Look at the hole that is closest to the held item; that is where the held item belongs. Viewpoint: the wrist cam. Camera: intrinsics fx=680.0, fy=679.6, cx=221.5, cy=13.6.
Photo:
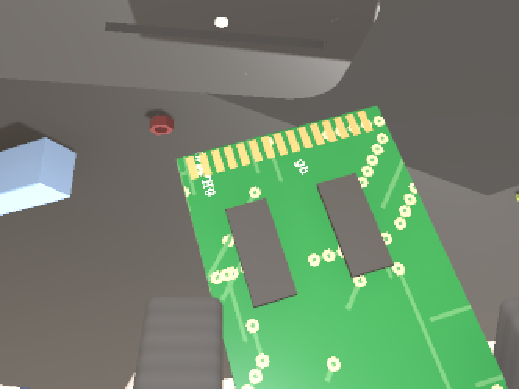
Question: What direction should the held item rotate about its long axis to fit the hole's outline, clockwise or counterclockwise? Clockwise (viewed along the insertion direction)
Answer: Clockwise
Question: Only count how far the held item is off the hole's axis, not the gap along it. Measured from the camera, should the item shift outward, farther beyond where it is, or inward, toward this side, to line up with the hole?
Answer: Inward
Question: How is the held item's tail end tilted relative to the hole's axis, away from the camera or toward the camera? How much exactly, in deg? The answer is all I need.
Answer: Away, 1.0°
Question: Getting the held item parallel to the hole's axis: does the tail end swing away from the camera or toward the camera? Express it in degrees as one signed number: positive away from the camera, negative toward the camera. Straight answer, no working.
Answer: -1.0
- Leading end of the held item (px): (278, 132)
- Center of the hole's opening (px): (217, 35)
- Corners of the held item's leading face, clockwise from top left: (175, 157), (376, 104), (375, 109), (176, 162)
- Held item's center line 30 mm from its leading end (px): (351, 333)
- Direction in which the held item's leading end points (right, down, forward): [-0.27, -0.79, 0.55]
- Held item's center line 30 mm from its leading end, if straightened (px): (289, 342)
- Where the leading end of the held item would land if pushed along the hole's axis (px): (275, 76)
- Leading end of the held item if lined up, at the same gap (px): (217, 95)
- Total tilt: 15.9°
